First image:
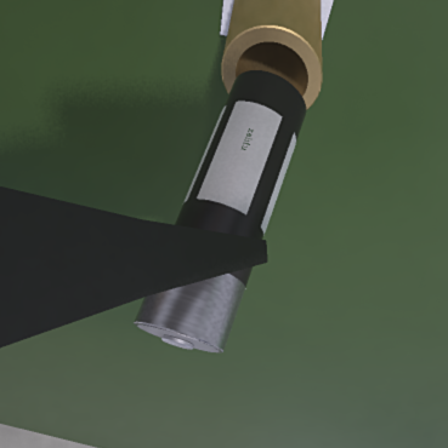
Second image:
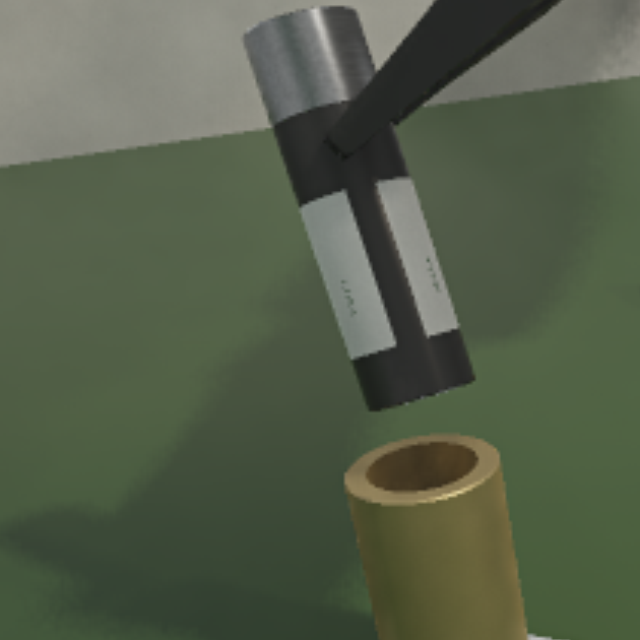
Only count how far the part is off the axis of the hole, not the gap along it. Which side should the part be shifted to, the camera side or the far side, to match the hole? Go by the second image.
The far side, 1.5 mm.
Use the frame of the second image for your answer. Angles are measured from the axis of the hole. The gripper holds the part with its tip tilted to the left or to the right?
The tip is tilted to the right.
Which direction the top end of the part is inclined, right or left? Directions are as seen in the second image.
It is inclined to the left.
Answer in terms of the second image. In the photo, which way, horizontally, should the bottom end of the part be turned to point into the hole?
Left
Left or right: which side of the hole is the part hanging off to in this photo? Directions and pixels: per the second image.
right
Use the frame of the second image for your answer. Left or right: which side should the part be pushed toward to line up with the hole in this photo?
left
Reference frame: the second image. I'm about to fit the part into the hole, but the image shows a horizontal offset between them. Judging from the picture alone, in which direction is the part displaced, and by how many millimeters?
Right, 2.6 mm.
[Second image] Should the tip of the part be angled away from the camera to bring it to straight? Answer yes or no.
yes
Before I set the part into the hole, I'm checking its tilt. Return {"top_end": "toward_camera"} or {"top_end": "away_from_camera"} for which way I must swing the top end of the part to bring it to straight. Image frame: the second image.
{"top_end": "toward_camera"}
